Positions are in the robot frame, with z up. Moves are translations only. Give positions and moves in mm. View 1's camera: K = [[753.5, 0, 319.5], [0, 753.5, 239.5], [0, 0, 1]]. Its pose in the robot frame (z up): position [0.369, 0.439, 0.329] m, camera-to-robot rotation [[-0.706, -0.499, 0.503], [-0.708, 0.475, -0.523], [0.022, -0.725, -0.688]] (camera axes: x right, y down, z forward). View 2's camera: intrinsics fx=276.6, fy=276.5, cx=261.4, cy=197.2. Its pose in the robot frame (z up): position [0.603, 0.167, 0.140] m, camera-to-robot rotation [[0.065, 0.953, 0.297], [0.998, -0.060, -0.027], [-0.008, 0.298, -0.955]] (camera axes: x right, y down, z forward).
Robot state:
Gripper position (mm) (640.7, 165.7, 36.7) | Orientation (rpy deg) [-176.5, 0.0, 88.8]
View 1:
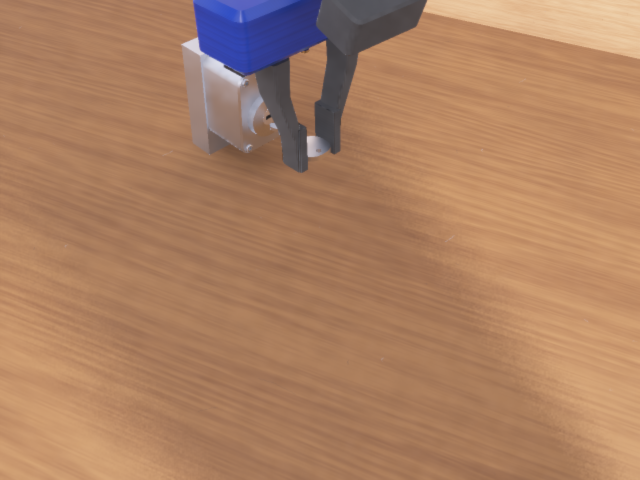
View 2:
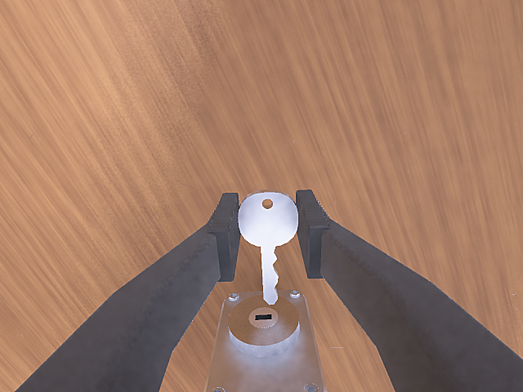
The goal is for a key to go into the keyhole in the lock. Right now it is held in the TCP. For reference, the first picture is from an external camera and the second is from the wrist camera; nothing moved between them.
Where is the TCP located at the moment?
(640.7, 165.7, 36.7)
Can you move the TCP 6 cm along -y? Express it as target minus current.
(0.0, -60.0, 0.0)
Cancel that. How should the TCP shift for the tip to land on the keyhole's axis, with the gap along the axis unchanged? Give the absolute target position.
(640.7, 162.0, 39.5)
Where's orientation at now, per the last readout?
[-176.5, 0.0, 88.8]
